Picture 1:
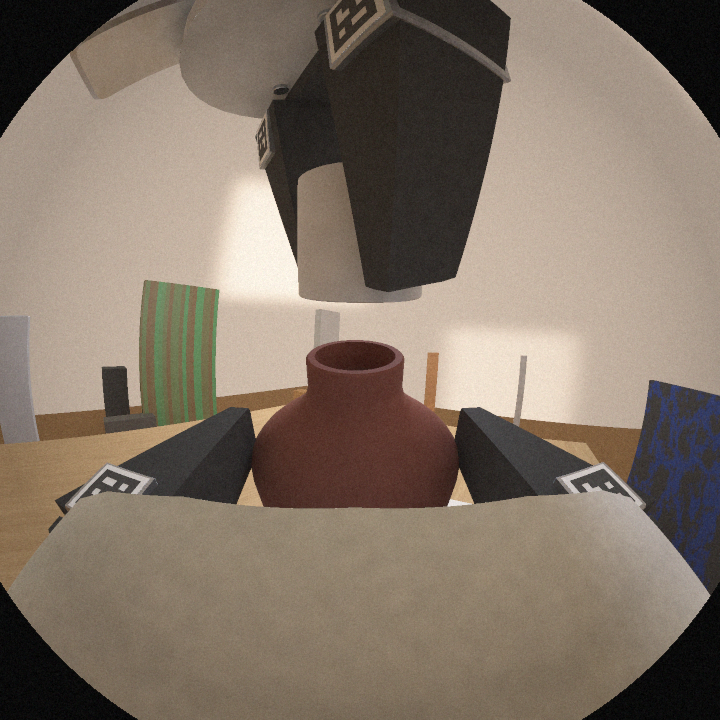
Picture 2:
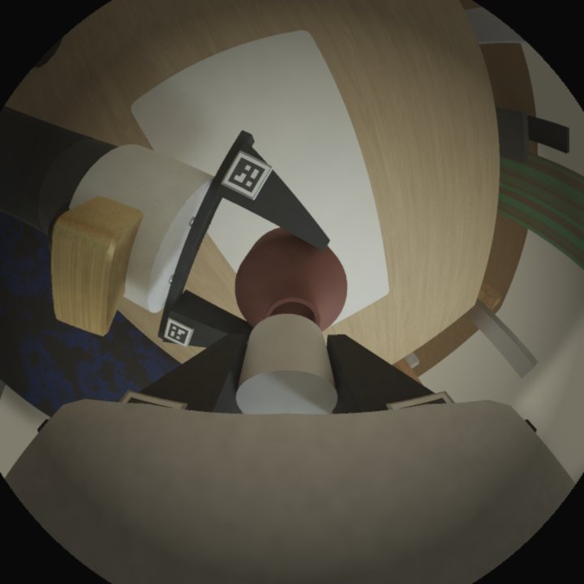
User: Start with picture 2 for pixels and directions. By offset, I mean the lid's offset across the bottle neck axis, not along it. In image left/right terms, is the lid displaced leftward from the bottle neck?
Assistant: Yes

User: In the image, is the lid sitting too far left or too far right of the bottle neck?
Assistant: Left
